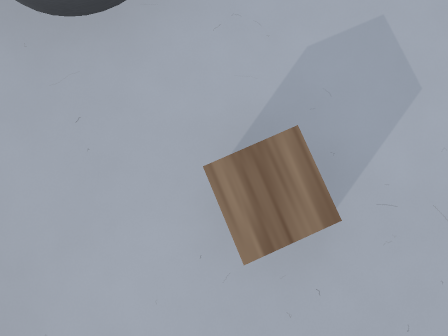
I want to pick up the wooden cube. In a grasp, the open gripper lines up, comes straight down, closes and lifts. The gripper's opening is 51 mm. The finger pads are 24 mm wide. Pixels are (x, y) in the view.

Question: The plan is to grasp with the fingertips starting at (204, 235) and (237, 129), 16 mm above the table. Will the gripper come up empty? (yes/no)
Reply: yes
